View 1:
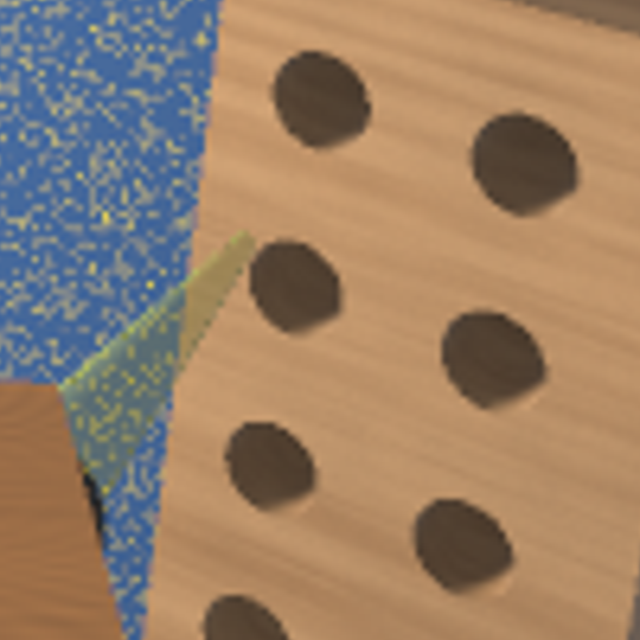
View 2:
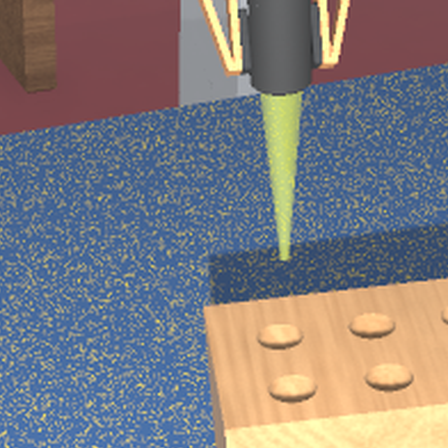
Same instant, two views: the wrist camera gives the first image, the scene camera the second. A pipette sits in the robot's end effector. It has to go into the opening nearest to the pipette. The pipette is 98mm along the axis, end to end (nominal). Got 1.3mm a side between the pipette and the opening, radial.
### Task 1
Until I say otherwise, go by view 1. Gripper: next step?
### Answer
Move the pipette 6 mm left and 1 mm up in the image. Then guide it straight in.
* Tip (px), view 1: [247, 240]
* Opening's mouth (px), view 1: [320, 101]
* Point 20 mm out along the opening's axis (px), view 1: [265, 156]
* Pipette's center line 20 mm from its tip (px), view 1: [177, 324]
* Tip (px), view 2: [284, 258]
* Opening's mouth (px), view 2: [292, 388]
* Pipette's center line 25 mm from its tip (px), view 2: [282, 177]
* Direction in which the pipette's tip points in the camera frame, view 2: [0.05, 0.83, 0.56]
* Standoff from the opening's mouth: 40 mm
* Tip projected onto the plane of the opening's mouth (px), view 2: [291, 377]
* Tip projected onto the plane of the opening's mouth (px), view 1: [363, 118]
